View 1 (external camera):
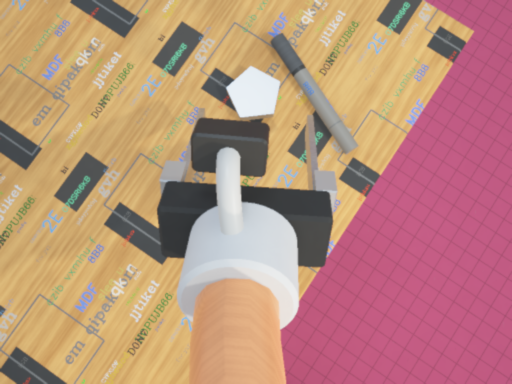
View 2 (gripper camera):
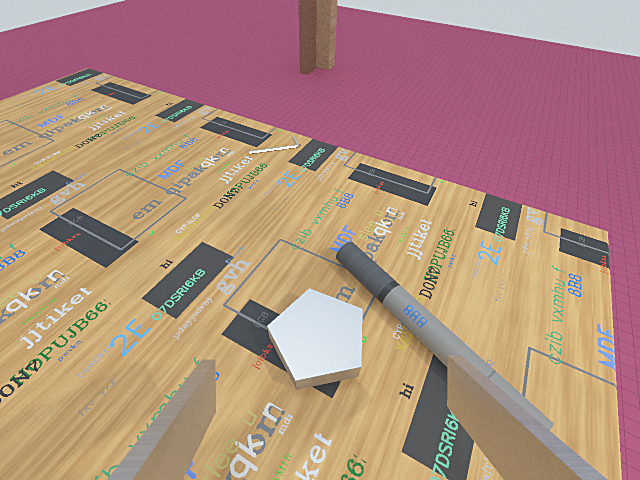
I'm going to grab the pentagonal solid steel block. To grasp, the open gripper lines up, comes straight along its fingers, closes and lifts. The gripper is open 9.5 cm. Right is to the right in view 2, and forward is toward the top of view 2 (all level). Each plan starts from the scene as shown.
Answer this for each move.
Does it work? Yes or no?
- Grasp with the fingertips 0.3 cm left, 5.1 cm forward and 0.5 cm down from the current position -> No
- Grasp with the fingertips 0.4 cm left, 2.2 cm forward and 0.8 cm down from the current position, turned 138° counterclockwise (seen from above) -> No
